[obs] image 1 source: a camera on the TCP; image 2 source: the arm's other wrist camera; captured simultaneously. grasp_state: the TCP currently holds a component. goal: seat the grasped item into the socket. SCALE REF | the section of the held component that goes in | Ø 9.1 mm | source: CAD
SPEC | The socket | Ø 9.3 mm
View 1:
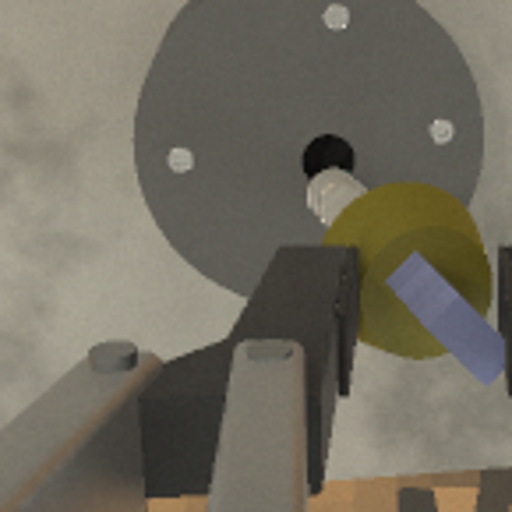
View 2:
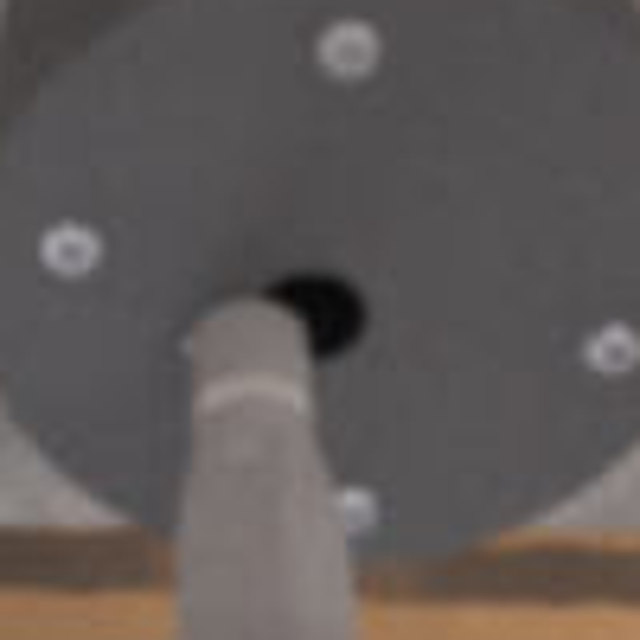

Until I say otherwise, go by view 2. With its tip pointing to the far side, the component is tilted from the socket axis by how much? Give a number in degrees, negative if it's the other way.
-9
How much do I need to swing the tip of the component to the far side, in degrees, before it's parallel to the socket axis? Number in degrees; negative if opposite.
9
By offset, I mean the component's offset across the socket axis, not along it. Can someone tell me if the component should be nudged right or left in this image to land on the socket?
It should be nudged right.
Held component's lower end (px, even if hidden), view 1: (332, 193)
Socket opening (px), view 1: (328, 160)
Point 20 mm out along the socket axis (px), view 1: (337, 191)
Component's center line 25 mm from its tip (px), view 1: (370, 232)
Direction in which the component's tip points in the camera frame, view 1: [-0.33, -0.22, 0.92]
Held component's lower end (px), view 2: (247, 339)
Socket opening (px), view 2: (310, 317)
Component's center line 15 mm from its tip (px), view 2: (256, 482)
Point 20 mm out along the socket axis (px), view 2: (327, 476)
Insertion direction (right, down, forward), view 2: [-0.03, -0.76, 0.65]
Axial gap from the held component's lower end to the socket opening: 3 mm
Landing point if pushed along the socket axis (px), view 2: (245, 320)
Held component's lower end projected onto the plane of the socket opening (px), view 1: (331, 189)
